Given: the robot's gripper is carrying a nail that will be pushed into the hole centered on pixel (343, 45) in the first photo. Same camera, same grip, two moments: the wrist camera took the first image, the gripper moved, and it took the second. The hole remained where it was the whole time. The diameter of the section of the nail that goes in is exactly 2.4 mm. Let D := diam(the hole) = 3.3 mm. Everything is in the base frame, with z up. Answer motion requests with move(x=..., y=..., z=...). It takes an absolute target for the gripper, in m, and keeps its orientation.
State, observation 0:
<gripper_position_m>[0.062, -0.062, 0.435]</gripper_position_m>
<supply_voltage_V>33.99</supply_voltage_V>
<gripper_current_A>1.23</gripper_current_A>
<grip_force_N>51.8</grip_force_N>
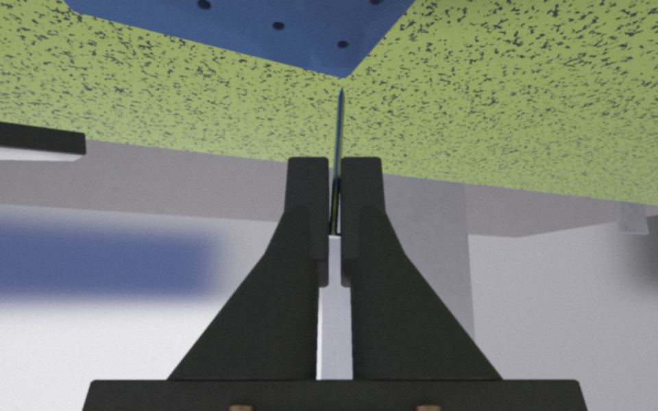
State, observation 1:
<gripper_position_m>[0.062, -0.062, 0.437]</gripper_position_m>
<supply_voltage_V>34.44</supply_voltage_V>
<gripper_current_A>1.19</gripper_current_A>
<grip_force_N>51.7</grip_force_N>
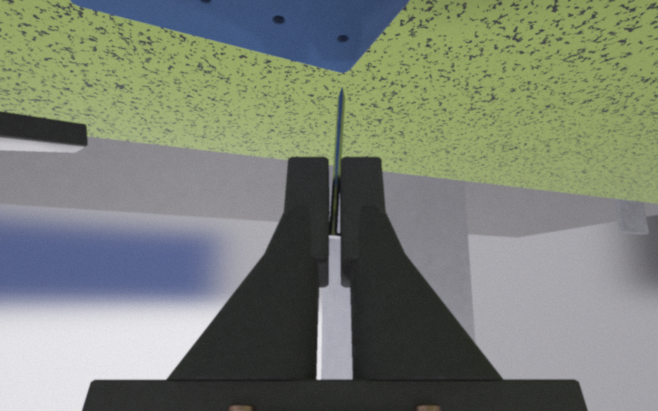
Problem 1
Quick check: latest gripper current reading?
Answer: 1.19 A
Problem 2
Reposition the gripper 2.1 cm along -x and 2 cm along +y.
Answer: move(x=0.041, y=-0.042, z=0.437)
